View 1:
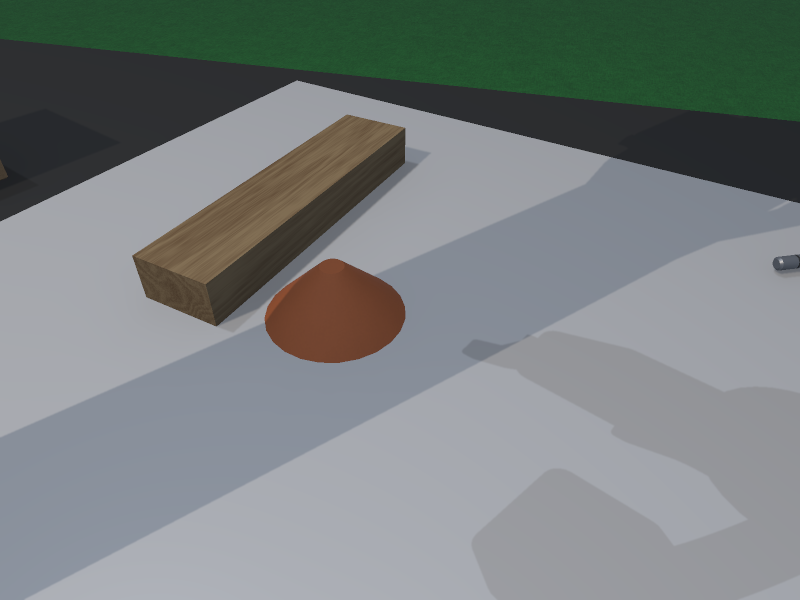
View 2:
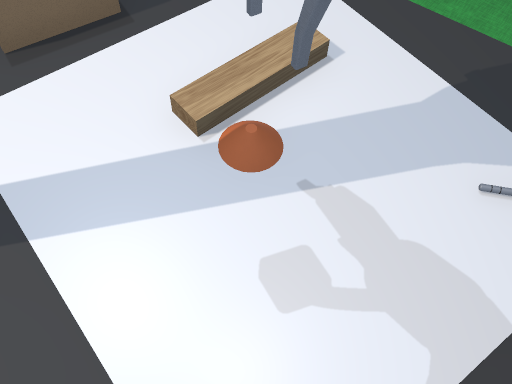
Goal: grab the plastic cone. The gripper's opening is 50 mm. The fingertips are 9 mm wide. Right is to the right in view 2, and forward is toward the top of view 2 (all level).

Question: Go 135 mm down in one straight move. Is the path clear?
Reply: No.
